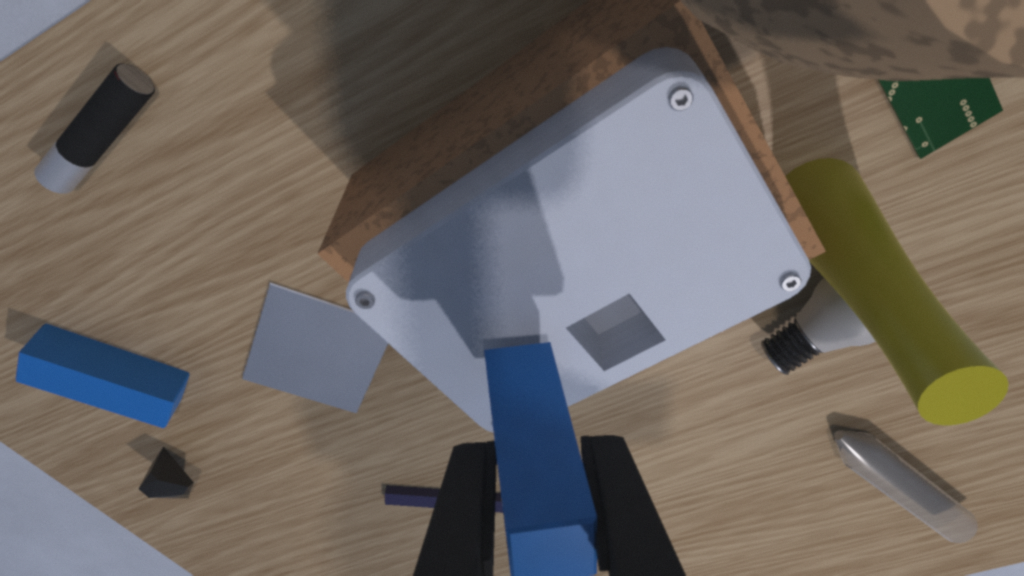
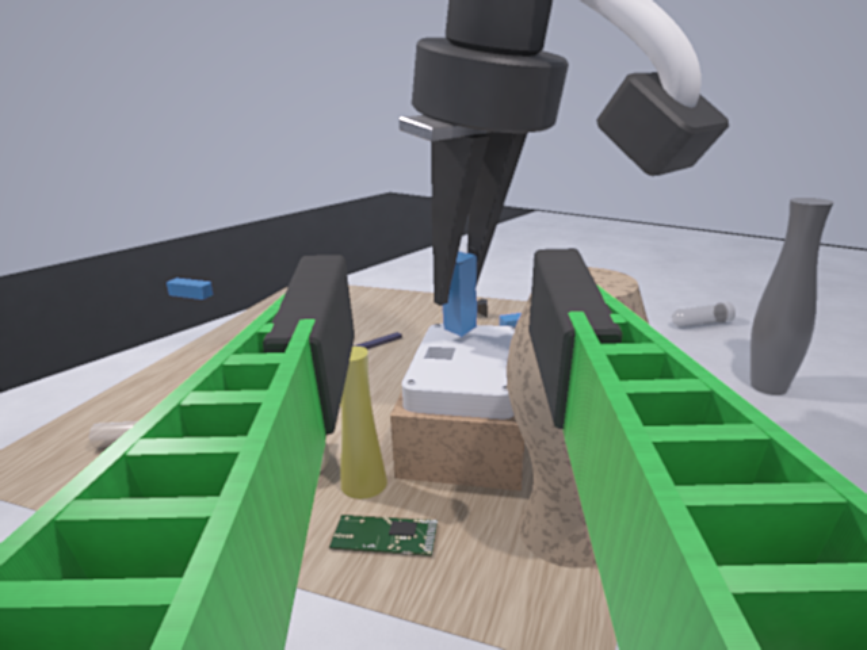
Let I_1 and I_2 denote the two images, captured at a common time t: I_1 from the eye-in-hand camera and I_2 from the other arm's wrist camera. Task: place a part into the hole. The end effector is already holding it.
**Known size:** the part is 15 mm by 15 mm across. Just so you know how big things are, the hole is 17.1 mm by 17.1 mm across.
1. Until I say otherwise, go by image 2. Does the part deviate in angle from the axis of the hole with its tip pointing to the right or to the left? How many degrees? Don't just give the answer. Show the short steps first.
Tip at [460, 329]
30 mm back along its center line: [458, 286]
If it were straight, that would be at [459, 283]
The difference has a component of 1.1 px to the left
At about 1.65 px/mm, that's 1.1 / 1.65 = 0.7 mm
Its back end leans asin(0.7 / 30) = 1° that way, so its tip points to the right
Answer: right, 1°
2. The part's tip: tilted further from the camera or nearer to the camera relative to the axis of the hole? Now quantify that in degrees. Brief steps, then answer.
If it were straight, the part would be seen about 67° from end-on
It's seen about 59° from end-on
Its back end leans 67 - 59 = 8° nearer to the camera, so its tip points further from the camera
Answer: further, 8°
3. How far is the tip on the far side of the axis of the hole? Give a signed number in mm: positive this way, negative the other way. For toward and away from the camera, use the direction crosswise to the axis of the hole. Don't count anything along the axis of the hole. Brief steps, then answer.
Image 2: tip at [460, 329], hole at [440, 353]
Image 1: tip at [519, 370], hole at [616, 334]
Let g be the gap along the axis, d the offset away from image 2's camera, and s the offset to the right in image 2
s ≈ 12.9 mm
In image 2 it looks 14.7 mm out along the axis: 0.9 g + 0.44 d - 0.01 s = 14.7
In image 1 it looks -23.3 mm across the axis (right is positive): -0.84 d - 0.54 s = -23.3
Solving: g = 7.0 mm, d = 19.4 mm
Answer: 19.4
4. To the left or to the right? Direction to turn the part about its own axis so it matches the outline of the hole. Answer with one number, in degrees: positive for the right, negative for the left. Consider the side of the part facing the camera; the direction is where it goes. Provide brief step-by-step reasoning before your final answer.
Across its tip, its midline runs from [452, 325] to [468, 332]
Matched to the hole, that would run from [449, 328] to [471, 329]
So it's rolled about 33° to the left
Answer: 33
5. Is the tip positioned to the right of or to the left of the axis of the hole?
right
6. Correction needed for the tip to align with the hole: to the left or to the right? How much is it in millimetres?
left, 12.9 mm
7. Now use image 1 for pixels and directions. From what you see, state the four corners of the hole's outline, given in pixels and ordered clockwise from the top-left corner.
[565, 327], [629, 293], [666, 340], [604, 371]
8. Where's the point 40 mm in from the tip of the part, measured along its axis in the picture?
[544, 509]
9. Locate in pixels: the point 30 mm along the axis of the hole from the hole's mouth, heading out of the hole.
[634, 432]
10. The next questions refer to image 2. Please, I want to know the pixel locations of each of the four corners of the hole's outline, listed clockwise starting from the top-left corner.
[428, 346], [456, 347], [451, 360], [423, 358]
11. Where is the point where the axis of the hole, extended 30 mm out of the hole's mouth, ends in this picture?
[438, 306]
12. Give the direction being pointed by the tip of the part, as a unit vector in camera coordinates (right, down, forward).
[0.06, 0.86, 0.51]
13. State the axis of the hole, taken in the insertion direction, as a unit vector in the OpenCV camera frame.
[0.03, 0.92, 0.39]
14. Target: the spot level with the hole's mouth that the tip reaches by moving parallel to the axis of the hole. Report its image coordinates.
[460, 339]
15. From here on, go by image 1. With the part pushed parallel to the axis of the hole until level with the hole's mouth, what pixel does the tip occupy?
[518, 349]
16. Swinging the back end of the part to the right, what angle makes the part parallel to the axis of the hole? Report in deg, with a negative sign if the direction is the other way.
-7
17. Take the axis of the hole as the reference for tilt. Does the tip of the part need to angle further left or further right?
Further right
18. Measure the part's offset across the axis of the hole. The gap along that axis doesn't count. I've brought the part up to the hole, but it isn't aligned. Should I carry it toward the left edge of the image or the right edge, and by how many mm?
The right edge, 23.2 mm
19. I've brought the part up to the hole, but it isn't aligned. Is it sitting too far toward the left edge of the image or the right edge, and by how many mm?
The left edge, 23.2 mm
